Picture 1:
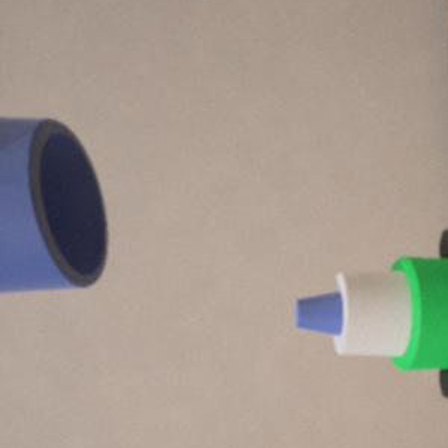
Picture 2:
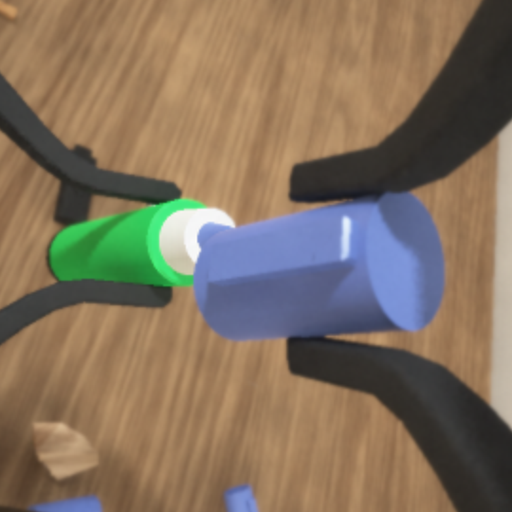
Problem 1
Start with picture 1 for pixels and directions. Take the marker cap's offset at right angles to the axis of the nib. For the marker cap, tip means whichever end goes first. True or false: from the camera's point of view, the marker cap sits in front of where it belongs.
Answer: True
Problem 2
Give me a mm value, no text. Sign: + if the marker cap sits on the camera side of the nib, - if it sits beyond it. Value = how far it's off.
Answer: 11.6
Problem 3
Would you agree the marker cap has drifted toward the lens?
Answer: Yes
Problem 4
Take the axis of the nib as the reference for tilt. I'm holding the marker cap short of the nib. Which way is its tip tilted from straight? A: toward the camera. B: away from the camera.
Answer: A
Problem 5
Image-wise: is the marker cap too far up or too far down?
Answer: Too far up
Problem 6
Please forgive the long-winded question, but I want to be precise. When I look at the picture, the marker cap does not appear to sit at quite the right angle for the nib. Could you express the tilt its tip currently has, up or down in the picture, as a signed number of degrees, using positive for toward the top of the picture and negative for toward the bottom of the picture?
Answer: +6°
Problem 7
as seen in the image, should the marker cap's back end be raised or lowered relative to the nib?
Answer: it should be raised.
